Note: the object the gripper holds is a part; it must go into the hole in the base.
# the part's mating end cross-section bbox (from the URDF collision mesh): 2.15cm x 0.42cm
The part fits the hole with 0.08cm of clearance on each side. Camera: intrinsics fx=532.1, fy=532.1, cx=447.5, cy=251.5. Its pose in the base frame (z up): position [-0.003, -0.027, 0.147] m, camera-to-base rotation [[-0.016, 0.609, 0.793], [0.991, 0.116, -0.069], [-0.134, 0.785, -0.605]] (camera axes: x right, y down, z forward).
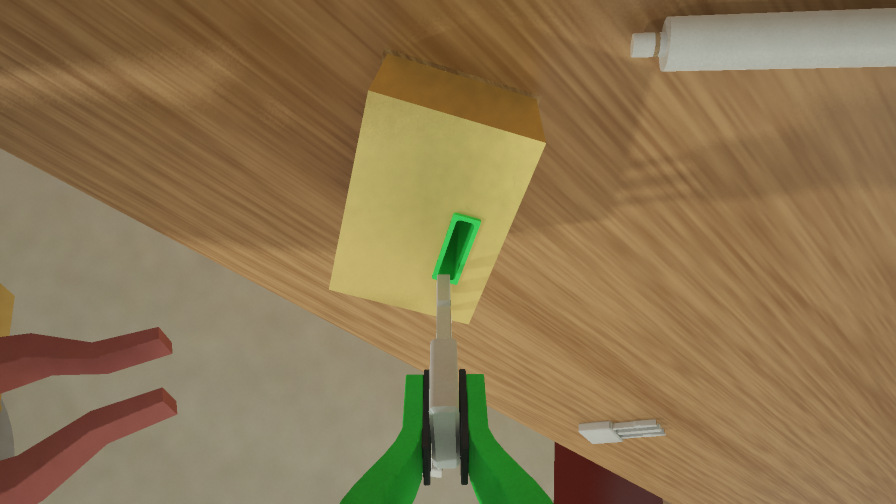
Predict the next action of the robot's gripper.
Tilt the part's tail end 4° to the left, pivoting on its tip. Roll it 17° clockwise, as seen from its tail end. Move the part 2 mm to the right and 17 mm nearer to the camera. Then guide it straight in.

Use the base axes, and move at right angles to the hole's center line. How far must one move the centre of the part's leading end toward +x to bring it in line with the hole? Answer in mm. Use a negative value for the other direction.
-17

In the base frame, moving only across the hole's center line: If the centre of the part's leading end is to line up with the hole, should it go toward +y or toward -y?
+y

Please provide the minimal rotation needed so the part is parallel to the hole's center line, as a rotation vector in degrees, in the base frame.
[4, -1, 1]

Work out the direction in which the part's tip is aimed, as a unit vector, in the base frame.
[0.27, -0.13, -0.95]

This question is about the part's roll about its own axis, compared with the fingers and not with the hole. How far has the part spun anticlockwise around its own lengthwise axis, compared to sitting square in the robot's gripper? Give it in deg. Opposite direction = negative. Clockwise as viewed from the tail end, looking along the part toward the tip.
+1

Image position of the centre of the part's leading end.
[444, 297]

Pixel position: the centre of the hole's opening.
[455, 251]

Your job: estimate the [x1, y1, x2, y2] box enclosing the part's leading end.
[436, 274, 451, 319]

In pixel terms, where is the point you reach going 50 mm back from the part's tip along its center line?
[445, 428]

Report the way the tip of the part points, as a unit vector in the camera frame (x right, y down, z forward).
[-0.01, -0.60, 0.80]

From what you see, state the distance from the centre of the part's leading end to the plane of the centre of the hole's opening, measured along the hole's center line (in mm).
2 mm

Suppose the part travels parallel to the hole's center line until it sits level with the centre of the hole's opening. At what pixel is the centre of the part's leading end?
[444, 293]
